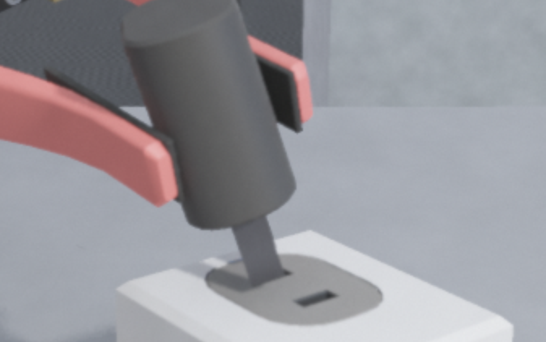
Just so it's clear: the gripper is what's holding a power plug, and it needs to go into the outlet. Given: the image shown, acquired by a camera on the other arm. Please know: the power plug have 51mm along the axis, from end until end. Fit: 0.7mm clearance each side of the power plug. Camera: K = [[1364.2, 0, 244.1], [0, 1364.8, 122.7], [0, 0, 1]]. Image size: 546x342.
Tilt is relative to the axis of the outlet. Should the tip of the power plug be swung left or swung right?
It should be swung left.

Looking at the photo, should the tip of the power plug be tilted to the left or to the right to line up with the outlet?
To the left.

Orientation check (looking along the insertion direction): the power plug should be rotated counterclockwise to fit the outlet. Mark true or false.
True

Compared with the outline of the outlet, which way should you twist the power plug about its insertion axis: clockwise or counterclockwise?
Twist it counterclockwise.

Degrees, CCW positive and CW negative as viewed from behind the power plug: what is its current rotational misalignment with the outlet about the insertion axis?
-32°

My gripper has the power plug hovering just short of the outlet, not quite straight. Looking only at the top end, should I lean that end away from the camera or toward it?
Away from the camera.

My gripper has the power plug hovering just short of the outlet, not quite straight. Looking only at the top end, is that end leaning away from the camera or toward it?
Toward the camera.

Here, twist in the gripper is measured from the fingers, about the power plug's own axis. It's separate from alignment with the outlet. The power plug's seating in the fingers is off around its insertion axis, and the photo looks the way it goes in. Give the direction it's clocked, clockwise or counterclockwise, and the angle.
clockwise, 31°

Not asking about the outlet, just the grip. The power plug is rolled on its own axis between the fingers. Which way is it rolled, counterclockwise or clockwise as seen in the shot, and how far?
Clockwise, 31°

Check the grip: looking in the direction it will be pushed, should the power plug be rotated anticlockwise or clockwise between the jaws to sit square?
It should be rotated anticlockwise between the jaws.

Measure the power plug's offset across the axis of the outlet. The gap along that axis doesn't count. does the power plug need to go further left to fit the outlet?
no

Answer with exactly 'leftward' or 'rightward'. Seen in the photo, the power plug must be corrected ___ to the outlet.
rightward

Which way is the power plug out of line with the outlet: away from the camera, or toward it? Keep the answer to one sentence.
It is out of line away from the camera.

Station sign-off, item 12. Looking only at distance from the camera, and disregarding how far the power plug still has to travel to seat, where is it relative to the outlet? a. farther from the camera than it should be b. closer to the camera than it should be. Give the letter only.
a
